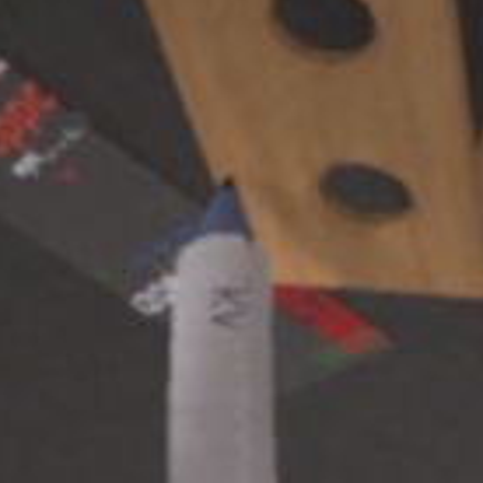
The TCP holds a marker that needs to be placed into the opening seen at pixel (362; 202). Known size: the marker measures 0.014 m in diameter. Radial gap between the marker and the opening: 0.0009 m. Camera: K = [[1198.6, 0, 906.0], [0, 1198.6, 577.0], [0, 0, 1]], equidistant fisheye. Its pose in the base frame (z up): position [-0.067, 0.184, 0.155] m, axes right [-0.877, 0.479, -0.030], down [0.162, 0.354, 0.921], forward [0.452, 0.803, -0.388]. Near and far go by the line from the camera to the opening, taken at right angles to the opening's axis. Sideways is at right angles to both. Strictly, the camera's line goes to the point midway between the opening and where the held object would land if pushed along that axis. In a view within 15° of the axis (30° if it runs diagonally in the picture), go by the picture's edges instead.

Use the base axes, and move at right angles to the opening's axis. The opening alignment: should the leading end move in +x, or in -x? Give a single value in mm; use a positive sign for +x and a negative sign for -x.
-10.5
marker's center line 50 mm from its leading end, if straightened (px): [120, 472]
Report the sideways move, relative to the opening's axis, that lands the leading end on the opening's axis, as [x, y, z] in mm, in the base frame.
[-10.5, 18.7, 0.0]
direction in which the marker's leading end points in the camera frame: [-0.30, -0.88, 0.37]
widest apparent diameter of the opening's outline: 99 px
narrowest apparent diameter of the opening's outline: 61 px
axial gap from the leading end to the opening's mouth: 2.5 mm
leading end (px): [228, 177]
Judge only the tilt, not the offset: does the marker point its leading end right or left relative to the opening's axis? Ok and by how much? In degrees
left, 15°
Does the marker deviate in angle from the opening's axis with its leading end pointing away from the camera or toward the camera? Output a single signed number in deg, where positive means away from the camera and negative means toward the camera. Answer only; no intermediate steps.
+12
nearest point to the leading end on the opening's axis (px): [357, 215]
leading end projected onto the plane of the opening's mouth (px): [234, 164]
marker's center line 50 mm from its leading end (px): [221, 451]
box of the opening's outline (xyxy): [314, 169, 410, 234]
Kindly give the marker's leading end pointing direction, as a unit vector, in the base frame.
[0.29, -0.15, -0.95]
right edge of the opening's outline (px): [408, 219]
